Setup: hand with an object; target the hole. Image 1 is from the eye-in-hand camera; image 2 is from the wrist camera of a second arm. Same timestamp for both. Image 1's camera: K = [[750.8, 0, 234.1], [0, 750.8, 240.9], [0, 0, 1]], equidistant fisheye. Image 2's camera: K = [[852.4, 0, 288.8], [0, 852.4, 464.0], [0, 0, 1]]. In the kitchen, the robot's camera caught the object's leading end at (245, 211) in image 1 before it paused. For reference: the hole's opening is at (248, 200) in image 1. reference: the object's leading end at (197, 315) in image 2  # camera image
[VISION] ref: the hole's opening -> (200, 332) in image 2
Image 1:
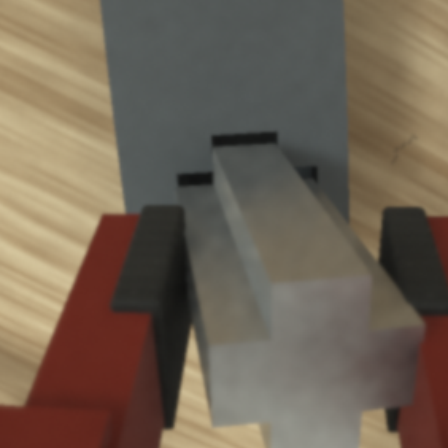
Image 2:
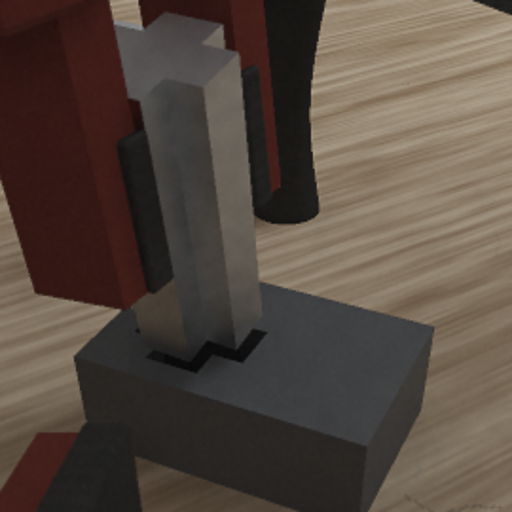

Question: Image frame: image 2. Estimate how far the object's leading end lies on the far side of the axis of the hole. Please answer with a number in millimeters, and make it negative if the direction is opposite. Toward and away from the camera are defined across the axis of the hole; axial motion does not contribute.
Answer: 0.9
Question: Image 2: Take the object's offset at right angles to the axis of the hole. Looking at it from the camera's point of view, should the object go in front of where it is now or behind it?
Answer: front
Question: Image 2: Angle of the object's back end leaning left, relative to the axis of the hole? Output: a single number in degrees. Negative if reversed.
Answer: 4
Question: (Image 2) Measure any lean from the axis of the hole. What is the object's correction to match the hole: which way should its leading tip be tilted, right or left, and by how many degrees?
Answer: Left, 4 degrees
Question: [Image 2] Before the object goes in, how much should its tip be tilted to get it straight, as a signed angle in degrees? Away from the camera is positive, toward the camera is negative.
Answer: -9°
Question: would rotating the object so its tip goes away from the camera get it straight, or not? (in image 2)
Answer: no
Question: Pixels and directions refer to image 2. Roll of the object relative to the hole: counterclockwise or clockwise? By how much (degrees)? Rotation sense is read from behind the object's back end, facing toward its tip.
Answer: clockwise, 3°
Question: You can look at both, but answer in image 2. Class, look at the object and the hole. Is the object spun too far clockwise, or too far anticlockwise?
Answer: clockwise
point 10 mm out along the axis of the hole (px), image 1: (248, 222)
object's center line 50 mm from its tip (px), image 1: (316, 372)
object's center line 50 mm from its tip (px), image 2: (154, 60)
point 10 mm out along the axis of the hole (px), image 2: (197, 287)
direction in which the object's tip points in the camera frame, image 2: [0.04, 0.60, 0.80]
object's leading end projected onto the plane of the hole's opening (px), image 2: (198, 329)
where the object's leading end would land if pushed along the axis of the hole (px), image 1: (245, 204)
